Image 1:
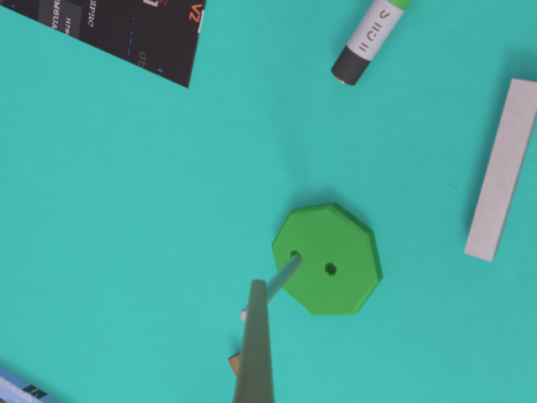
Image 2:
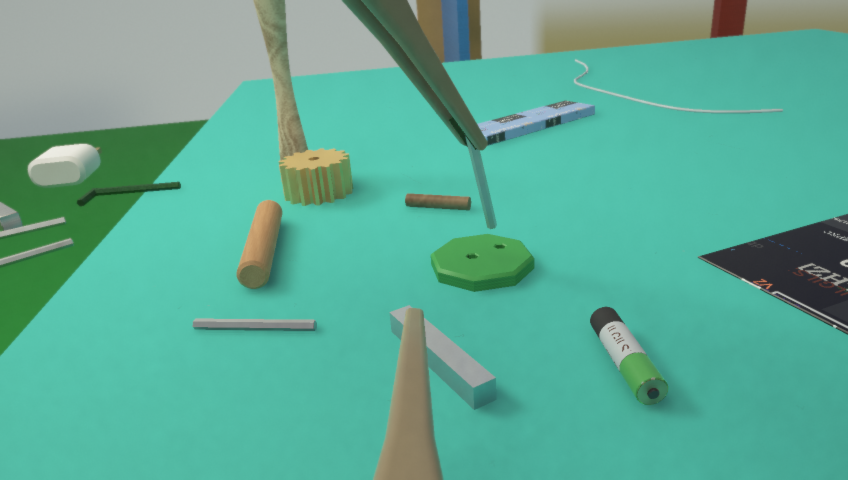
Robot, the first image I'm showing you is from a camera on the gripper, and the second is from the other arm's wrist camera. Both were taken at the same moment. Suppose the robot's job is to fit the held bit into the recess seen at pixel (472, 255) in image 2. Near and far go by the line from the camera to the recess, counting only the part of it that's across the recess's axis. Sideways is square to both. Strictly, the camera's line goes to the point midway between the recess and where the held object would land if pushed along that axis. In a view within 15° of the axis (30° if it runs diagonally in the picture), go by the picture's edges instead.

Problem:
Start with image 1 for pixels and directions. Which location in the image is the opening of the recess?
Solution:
(329, 269)
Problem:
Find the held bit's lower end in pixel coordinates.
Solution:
(297, 259)
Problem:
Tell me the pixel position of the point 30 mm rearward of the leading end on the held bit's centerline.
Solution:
(271, 289)
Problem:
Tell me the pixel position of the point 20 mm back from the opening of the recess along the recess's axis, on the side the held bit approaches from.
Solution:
(304, 285)
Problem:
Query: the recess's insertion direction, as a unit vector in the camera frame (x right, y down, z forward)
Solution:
[0.55, -0.20, 0.82]
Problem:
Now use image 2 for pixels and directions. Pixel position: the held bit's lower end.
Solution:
(492, 226)
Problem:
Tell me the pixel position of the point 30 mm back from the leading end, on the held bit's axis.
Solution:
(478, 168)
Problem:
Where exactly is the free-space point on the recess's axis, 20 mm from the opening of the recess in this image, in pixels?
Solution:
(470, 215)
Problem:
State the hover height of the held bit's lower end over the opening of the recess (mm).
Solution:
14.3 mm
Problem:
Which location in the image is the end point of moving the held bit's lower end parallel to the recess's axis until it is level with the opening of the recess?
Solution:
(493, 255)
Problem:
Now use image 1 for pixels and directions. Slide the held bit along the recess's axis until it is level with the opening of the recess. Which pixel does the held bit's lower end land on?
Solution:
(315, 249)
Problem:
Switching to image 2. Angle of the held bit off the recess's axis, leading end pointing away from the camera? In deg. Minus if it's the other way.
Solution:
10
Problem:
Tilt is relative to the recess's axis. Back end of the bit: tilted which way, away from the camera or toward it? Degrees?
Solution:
Toward the camera, 10°
